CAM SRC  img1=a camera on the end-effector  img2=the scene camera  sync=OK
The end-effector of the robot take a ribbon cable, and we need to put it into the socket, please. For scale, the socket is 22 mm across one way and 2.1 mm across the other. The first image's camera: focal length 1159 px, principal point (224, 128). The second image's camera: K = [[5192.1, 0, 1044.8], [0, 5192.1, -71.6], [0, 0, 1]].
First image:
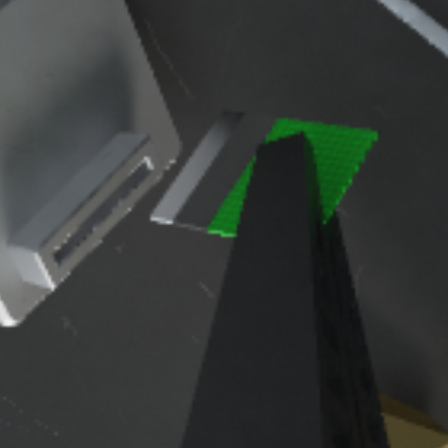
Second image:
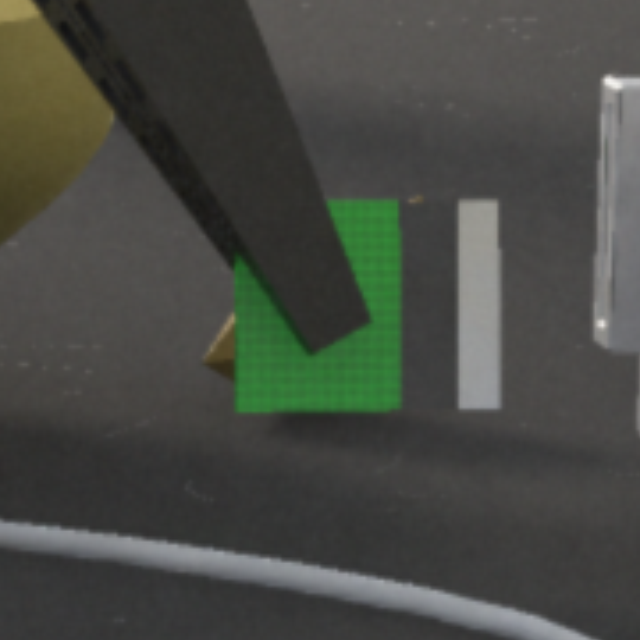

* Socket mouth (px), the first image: (104, 210)
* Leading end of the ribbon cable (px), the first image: (188, 163)
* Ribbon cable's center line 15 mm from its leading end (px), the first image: (274, 178)
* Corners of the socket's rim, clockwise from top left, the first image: (146, 159), (151, 169), (59, 265), (53, 254)
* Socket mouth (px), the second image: (605, 214)
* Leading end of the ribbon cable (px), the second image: (498, 304)
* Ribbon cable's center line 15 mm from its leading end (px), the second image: (348, 305)
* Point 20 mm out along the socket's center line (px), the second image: (409, 215)
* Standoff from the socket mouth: 11.6 mm
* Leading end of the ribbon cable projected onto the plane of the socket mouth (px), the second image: (611, 303)
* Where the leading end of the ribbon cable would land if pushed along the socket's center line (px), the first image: (129, 153)

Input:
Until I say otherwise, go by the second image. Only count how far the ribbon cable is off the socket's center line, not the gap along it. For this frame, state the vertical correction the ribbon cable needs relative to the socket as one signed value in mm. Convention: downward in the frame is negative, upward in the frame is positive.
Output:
+8.9 mm

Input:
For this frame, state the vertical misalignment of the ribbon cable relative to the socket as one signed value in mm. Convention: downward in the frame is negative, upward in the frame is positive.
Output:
-8.9 mm

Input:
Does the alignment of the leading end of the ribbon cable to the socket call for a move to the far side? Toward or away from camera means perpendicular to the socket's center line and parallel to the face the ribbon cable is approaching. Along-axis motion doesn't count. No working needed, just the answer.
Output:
Yes

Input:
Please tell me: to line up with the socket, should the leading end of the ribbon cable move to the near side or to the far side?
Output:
Far side

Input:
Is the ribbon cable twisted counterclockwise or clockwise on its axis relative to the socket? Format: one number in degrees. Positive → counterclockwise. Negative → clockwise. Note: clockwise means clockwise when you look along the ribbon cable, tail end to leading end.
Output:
+9.9

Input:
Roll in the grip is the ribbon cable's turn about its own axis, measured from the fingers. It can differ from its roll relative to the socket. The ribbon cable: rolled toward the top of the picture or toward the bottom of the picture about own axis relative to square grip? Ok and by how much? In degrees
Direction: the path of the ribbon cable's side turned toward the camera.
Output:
5.9 degrees down
